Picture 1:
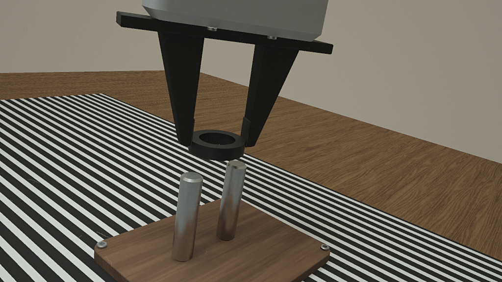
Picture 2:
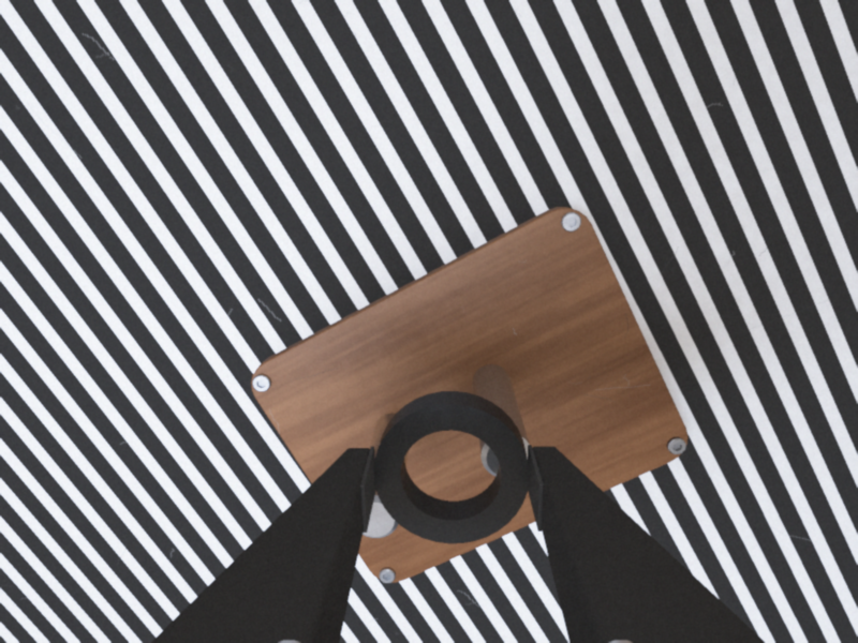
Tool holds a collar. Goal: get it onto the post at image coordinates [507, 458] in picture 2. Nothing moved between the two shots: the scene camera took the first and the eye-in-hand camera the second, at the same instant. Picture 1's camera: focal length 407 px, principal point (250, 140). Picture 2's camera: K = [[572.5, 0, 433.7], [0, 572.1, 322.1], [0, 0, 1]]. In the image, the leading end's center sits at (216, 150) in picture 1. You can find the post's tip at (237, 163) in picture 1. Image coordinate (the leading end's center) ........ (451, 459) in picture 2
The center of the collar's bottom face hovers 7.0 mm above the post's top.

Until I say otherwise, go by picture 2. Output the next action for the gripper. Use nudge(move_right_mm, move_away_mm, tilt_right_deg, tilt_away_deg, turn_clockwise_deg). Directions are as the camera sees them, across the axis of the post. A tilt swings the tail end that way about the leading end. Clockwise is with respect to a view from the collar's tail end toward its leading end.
nudge(12.9, 5.0, 2, 0, 0)
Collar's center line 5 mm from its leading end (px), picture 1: (216, 142)
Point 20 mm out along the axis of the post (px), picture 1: (242, 132)
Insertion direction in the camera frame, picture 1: [-0.16, 0.94, 0.30]
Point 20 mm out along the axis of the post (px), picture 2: (516, 505)
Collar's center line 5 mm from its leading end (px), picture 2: (451, 470)
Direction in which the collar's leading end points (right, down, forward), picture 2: [0.06, -0.26, 0.96]
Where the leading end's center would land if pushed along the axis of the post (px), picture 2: (451, 444)
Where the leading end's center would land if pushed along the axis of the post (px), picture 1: (214, 161)
